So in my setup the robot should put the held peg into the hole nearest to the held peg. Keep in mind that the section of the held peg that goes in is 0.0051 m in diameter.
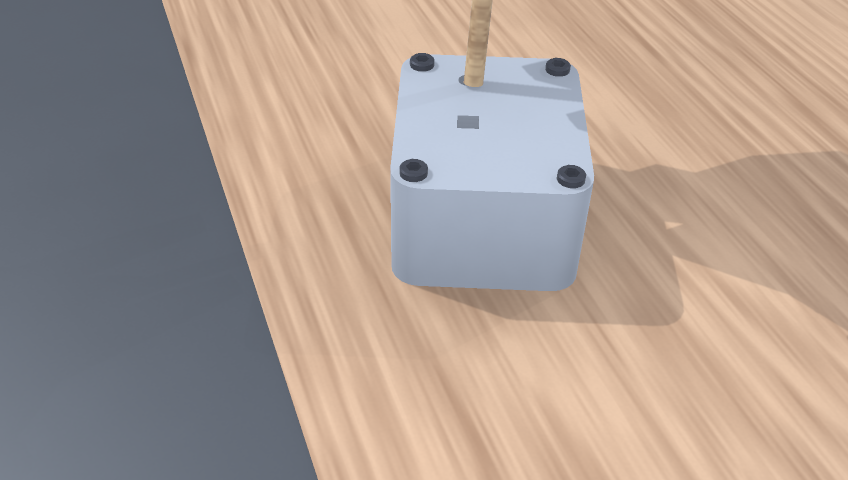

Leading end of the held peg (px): (473, 83)
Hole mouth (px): (468, 80)
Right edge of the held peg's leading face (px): (483, 83)
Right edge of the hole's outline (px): (478, 80)
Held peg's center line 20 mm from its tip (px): (481, 8)
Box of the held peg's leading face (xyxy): [463, 79, 483, 87]
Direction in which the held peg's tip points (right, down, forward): [-0.07, 0.84, 0.54]
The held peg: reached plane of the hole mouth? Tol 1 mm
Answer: Yes
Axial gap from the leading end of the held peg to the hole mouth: 0.6 mm
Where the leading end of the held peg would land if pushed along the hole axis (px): (473, 85)
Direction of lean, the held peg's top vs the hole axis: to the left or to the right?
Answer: Right
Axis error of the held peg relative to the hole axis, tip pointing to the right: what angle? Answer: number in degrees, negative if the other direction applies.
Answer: -2.4
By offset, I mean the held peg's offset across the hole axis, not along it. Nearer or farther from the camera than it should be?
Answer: nearer
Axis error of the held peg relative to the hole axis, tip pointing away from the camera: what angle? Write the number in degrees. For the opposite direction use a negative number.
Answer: -10.1
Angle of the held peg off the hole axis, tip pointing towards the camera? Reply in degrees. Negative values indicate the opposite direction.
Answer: 10.1
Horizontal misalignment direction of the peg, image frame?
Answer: right
